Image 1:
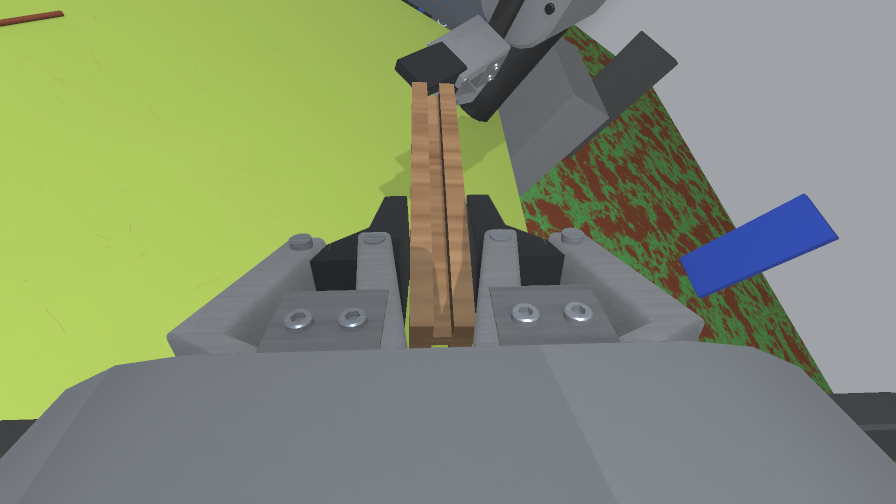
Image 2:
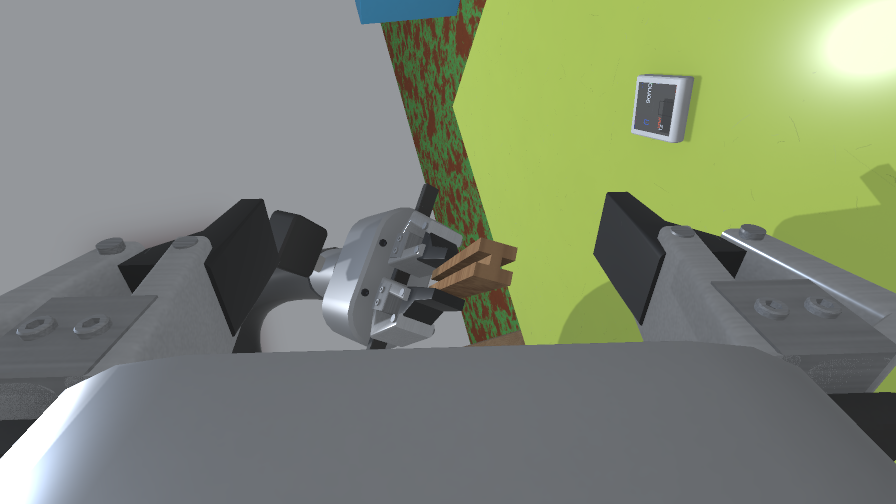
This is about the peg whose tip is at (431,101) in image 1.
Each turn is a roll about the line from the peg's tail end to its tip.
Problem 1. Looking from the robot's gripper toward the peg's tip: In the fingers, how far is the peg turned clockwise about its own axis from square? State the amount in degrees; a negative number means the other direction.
4.5
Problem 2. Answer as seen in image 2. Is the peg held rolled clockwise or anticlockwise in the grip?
anticlockwise
